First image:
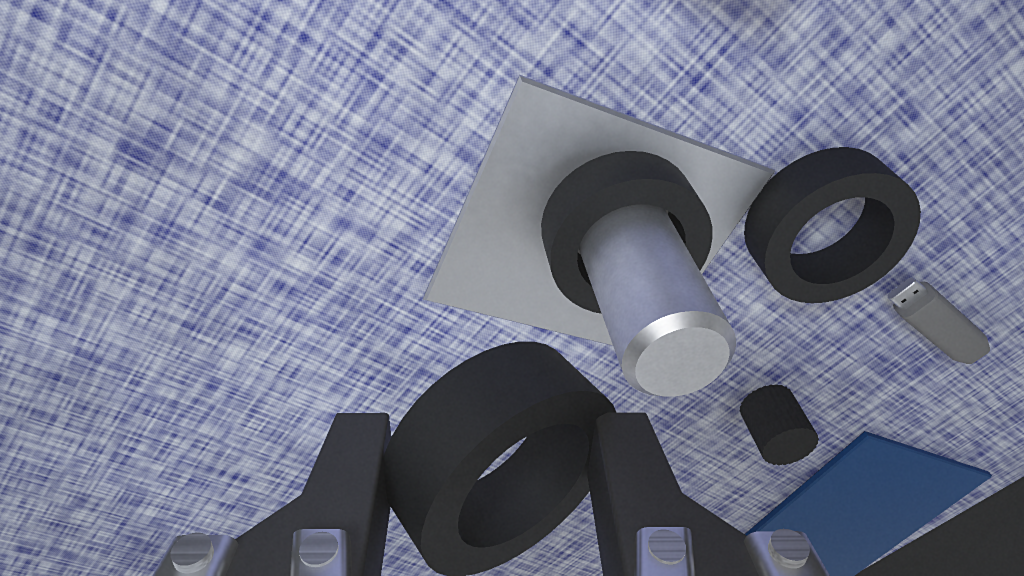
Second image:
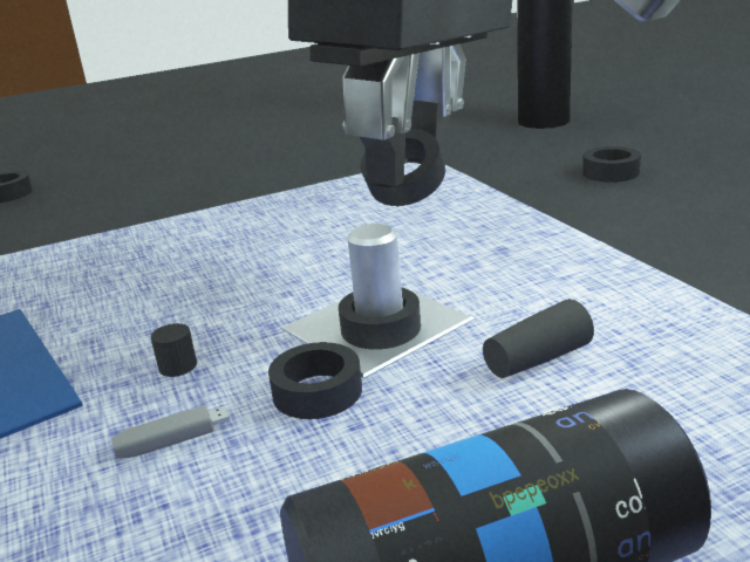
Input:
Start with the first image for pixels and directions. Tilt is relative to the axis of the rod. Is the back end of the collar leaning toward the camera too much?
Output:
No

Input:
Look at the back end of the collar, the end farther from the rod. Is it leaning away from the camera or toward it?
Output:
Away

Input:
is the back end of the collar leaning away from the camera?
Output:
yes

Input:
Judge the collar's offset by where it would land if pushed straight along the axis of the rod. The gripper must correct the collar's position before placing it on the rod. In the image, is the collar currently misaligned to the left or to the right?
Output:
To the left

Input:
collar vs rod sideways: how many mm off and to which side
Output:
36.5 mm, left

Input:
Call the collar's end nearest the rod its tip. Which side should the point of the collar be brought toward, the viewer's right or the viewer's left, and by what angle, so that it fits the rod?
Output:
The viewer's right, 26°

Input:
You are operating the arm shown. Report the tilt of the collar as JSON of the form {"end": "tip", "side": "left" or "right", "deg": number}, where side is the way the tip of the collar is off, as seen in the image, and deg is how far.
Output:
{"end": "tip", "side": "left", "deg": 26}

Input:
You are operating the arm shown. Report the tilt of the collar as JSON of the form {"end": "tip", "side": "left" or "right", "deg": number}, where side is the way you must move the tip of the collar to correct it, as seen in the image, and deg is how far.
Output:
{"end": "tip", "side": "right", "deg": 26}
